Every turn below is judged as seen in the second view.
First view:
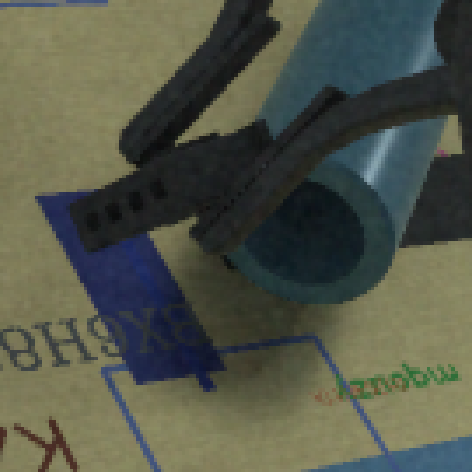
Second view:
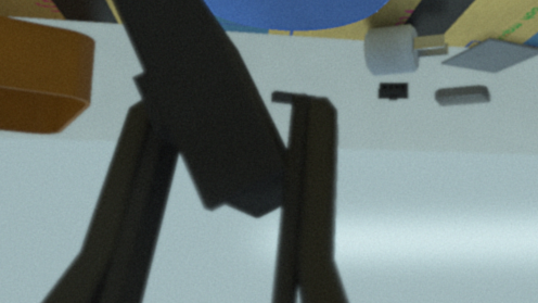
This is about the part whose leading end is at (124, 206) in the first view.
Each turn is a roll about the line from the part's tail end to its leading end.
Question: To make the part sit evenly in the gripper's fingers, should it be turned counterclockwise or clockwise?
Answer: clockwise

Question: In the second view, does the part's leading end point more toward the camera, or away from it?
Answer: away

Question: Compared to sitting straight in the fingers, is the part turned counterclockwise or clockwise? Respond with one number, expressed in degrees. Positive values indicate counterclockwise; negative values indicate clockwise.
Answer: 27
